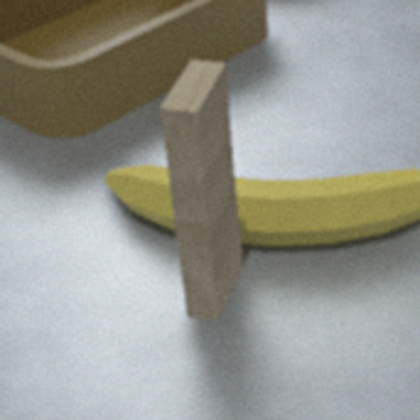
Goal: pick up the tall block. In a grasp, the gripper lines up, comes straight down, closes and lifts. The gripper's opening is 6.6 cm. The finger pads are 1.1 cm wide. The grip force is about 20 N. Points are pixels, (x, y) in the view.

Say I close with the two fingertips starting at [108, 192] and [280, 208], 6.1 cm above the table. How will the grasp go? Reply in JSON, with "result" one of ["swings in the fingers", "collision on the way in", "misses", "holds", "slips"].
{"result": "holds"}
